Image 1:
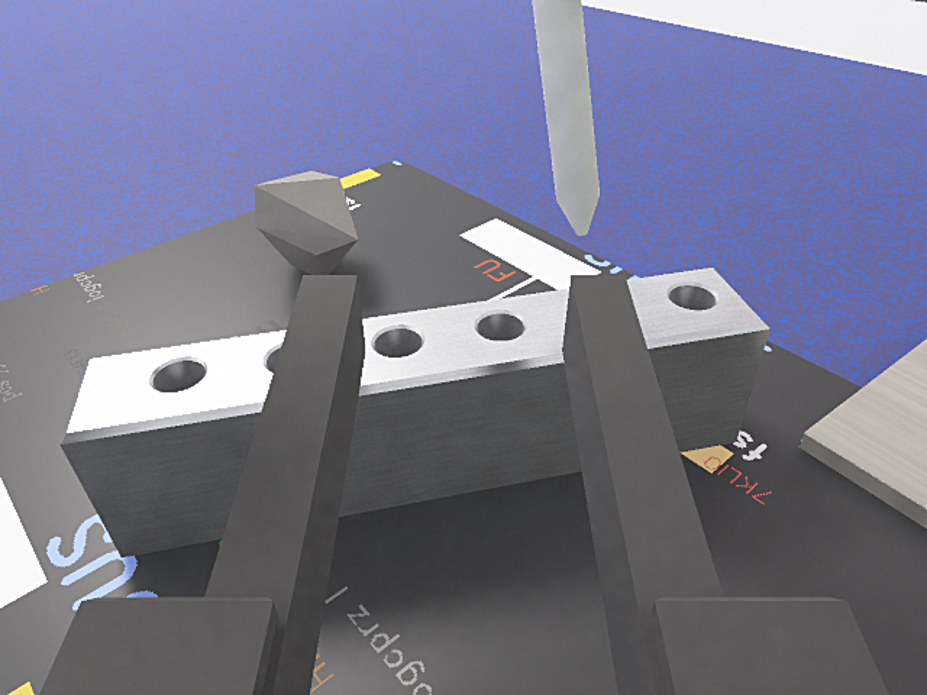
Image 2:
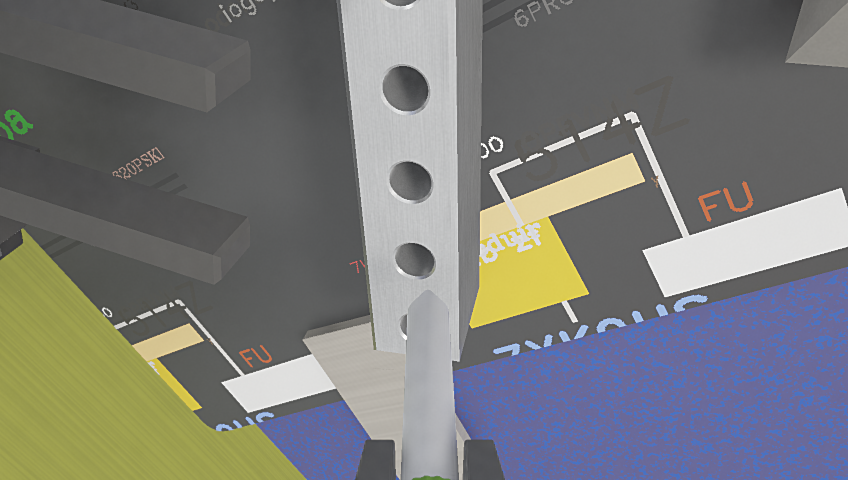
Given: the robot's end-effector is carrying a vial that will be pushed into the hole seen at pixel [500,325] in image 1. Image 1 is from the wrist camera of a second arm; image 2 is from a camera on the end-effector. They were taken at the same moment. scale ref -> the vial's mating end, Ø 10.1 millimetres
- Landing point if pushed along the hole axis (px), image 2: (442, 256)
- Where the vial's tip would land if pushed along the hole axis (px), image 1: (576, 293)
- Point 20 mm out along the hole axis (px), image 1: (500, 253)
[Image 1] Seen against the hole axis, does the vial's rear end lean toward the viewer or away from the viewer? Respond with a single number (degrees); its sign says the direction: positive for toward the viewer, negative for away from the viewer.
-11.0
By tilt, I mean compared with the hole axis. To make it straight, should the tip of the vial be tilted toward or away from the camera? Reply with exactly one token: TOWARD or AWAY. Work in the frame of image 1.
AWAY
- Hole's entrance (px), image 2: (409, 182)
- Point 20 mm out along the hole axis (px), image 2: (388, 222)
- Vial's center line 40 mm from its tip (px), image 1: (562, 56)
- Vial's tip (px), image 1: (582, 233)
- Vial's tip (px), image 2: (427, 293)
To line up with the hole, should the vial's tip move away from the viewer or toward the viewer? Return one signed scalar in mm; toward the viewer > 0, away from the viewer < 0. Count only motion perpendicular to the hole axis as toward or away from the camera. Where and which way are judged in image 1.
14.7
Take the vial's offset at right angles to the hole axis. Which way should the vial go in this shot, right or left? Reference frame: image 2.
It should go left.
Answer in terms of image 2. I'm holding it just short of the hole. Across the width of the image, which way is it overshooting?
To the right.
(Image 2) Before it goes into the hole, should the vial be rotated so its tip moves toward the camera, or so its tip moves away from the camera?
It should be rotated so its tip moves toward the camera.
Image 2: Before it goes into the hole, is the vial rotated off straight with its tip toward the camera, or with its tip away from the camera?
It's rotated with its tip away from the camera.
